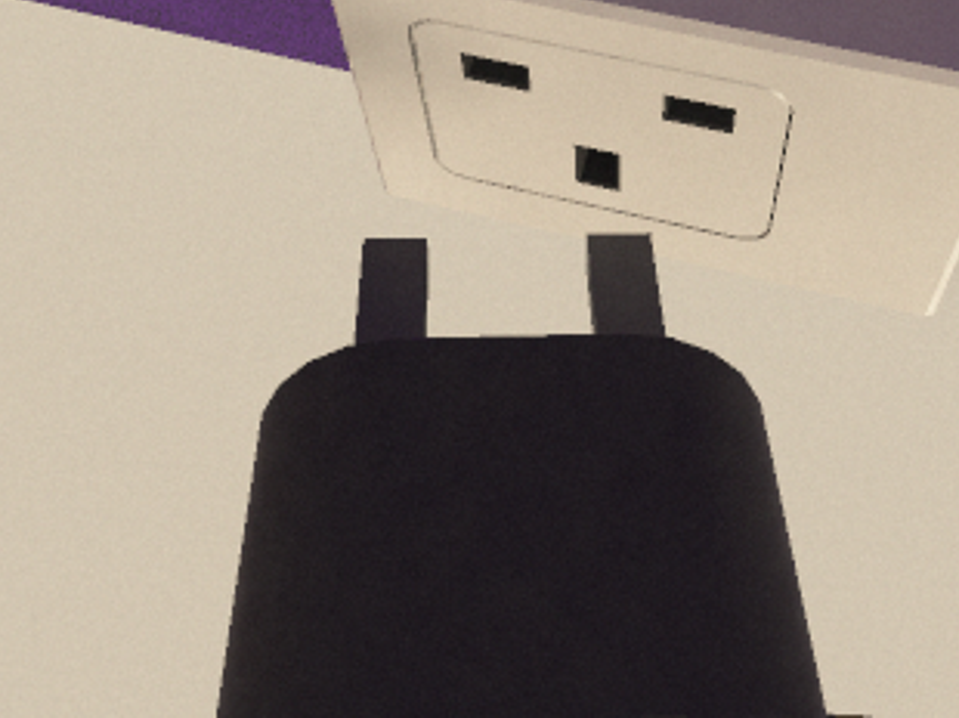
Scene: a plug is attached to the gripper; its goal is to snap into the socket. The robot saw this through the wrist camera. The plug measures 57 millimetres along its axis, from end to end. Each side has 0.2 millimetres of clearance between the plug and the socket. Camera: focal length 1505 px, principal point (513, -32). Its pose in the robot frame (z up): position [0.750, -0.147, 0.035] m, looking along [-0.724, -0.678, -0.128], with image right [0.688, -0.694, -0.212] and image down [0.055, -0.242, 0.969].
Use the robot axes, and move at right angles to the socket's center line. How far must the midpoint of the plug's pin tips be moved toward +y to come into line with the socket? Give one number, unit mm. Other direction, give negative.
-2.6
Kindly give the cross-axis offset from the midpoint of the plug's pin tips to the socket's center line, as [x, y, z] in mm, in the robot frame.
[2.9, -2.6, 0.2]
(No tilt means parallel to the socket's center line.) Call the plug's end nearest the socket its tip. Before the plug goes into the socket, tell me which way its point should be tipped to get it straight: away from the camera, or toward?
Toward
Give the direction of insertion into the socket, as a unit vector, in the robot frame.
[-0.26, -0.36, -0.90]
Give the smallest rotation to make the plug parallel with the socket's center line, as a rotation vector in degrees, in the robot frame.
[10, -26, 8]
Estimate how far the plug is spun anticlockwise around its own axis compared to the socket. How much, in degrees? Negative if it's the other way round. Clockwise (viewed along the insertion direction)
0
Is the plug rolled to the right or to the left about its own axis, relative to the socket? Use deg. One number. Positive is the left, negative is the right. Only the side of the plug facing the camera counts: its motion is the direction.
0
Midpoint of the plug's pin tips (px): (507, 317)
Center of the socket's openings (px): (596, 136)
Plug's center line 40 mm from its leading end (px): (518, 678)
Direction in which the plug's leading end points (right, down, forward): [-0.02, -0.53, 0.85]
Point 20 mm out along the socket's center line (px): (551, 302)
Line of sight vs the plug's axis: 45 degrees
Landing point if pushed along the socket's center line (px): (562, 127)
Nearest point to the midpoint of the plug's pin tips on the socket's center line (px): (544, 327)
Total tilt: 29 degrees
